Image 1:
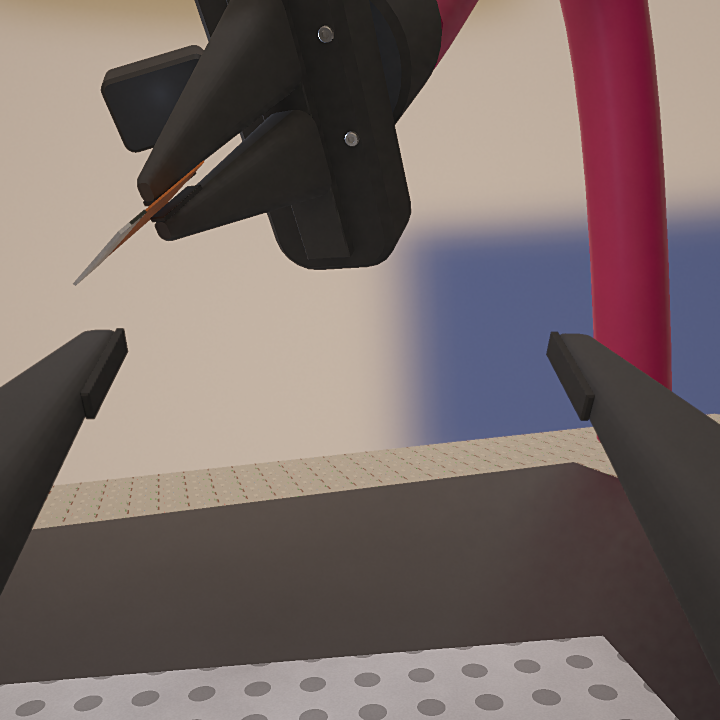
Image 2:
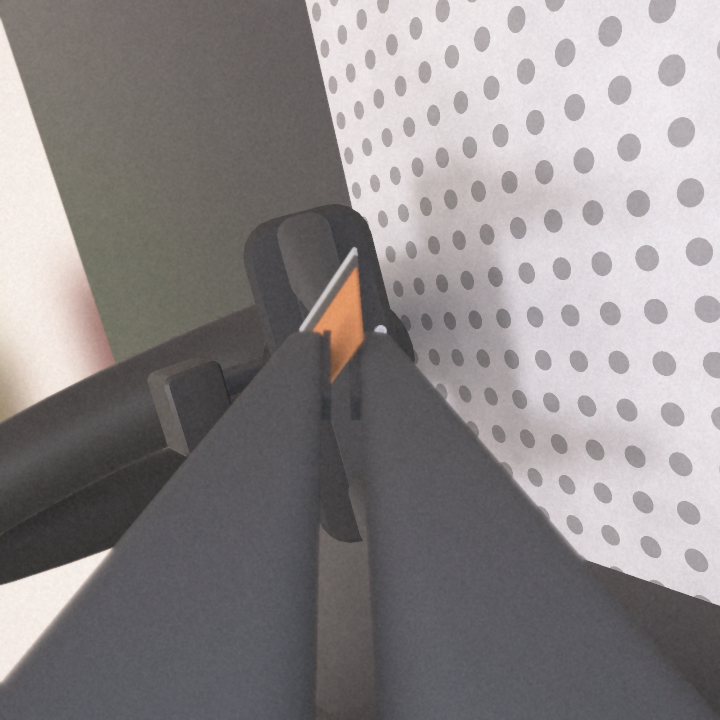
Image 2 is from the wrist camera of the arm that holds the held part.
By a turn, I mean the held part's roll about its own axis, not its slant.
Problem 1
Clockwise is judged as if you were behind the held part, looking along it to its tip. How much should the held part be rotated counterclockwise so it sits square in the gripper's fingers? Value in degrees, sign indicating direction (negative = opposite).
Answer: 31
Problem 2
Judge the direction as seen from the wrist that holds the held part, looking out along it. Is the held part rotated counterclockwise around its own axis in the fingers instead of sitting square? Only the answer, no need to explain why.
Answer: no
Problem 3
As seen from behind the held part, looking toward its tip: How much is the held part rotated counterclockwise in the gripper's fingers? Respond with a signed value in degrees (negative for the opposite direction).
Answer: -31
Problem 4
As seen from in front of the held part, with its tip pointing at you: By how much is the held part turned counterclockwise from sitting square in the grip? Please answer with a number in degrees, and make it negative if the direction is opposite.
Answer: 31
